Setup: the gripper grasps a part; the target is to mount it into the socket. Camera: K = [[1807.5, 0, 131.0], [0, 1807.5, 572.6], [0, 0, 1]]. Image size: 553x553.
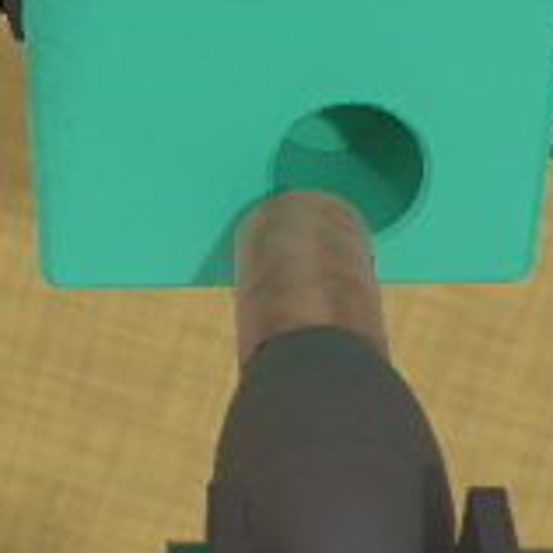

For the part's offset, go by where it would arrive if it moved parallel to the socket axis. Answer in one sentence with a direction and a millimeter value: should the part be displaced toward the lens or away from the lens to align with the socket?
It should be displaced 4.4 mm toward the lens.
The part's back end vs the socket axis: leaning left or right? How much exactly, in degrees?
0 deg
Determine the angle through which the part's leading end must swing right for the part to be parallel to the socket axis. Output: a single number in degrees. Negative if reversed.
0
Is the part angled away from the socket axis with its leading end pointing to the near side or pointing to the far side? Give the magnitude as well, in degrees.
0 deg
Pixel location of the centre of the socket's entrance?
[348, 178]
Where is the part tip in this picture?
[300, 248]
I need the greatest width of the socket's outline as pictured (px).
154
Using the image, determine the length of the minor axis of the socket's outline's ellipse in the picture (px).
134
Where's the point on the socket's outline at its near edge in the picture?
[339, 109]
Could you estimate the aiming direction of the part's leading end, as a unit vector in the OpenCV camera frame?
[0.01, -0.65, 0.76]
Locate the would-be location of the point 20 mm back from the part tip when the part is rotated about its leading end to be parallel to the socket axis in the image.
[317, 391]
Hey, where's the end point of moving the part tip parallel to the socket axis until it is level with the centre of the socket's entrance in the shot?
[299, 235]
